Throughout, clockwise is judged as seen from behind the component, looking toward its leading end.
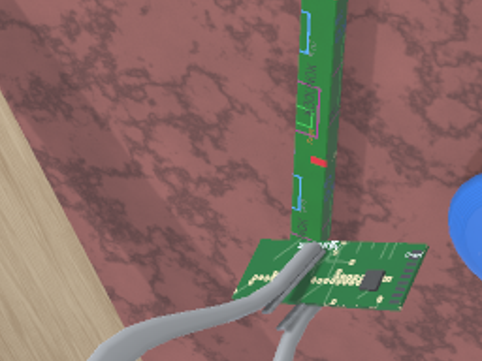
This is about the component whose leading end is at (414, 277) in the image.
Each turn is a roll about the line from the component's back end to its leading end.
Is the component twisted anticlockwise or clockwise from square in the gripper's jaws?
Clockwise
